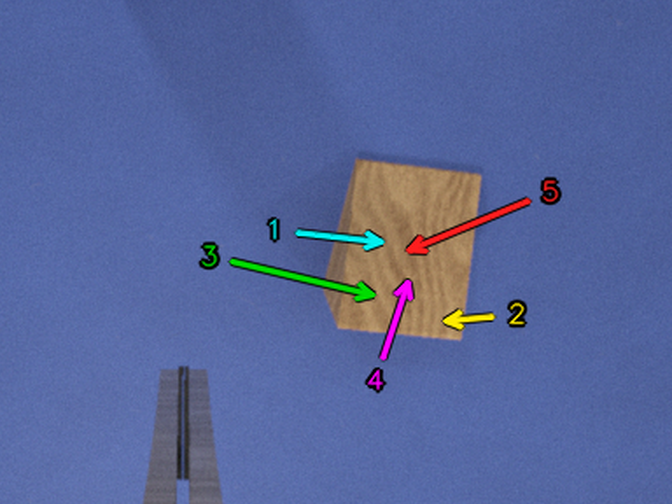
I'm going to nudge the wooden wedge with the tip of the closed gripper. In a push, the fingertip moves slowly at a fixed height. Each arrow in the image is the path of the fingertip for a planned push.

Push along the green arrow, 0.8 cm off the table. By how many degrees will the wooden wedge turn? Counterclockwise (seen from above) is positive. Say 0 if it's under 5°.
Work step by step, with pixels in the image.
The push goes from (232, 261) to (372, 294).
In the image, it goes mostly right.
The center of mass is at (399, 263). Projected to the push's height, it's at (396, 258).
The push's line passes below the center of mass.
Pushing right, below the center of mass, turns it counterclockwise.
Answer: 26
